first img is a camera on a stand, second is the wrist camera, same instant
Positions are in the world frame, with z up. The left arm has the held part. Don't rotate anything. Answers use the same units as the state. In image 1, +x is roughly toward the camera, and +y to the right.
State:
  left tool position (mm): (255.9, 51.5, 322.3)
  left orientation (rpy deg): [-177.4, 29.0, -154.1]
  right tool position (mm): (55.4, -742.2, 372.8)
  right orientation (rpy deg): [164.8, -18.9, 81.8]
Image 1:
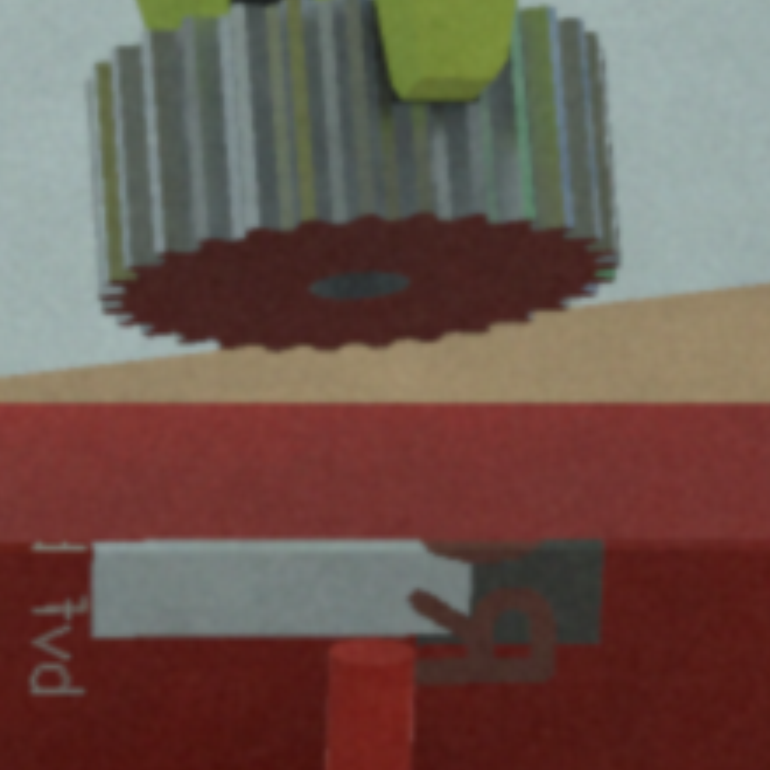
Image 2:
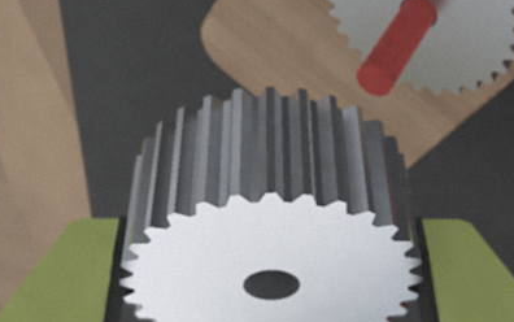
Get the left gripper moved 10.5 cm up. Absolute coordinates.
(255.9, 51.5, 427.3)
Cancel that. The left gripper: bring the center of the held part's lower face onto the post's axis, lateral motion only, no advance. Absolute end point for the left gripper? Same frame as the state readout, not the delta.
(251.8, 52.5, 322.3)
